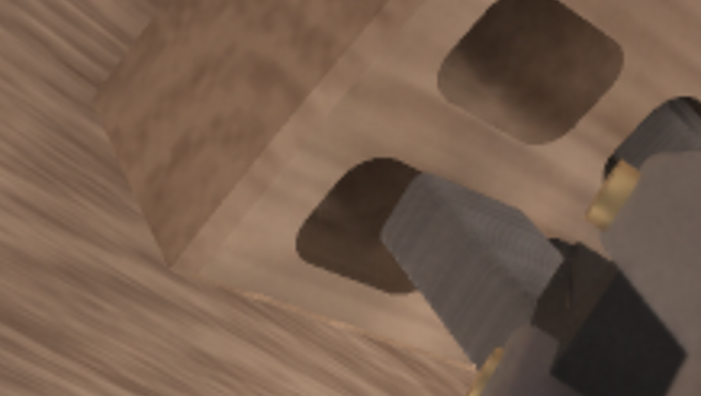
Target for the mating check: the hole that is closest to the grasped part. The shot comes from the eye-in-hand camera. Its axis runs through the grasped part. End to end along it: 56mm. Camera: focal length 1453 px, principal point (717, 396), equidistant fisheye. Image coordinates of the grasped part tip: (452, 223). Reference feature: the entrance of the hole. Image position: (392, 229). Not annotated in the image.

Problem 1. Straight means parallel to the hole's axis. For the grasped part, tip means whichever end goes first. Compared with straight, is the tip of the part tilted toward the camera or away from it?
The tip is tilted 11° away from the camera.
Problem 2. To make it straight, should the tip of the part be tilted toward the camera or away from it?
The tip should be tilted 11° toward the camera.
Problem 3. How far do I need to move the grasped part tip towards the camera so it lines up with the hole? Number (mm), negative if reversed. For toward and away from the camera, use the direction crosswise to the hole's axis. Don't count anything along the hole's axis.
+1
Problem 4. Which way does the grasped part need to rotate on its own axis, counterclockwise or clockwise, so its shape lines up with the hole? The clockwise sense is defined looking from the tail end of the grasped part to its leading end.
Clockwise
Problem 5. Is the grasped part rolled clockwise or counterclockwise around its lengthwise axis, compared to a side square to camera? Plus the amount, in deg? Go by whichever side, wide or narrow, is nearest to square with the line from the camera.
24° counterclockwise
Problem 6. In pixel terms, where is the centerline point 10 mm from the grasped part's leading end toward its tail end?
(490, 270)
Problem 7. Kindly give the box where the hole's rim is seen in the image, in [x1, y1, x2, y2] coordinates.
[296, 158, 483, 294]
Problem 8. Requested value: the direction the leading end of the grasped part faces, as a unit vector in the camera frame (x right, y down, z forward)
[-0.53, -0.58, 0.62]
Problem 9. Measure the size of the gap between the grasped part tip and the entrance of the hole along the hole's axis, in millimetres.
3
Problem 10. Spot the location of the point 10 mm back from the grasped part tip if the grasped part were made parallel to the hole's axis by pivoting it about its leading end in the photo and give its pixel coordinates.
(493, 283)
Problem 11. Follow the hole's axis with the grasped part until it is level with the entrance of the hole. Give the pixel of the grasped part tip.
(440, 207)
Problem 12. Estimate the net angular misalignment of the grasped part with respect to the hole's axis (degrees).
11
